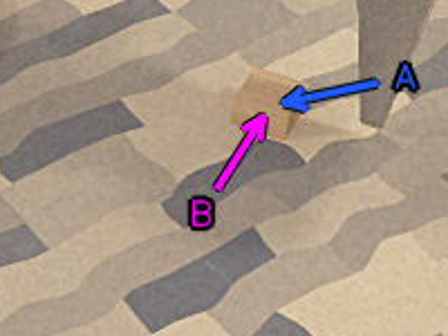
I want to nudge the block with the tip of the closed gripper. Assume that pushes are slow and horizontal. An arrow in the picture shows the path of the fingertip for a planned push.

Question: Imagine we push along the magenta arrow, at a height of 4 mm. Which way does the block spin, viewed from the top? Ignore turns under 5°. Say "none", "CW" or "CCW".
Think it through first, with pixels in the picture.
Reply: The push goes from (217, 187) to (262, 117).
In the picture, it goes mostly up.
The center of mass is at (269, 103).
The push's line passes through the center of mass.
Pushing up, through the center of mass, slides it with almost no turn.
Answer: none
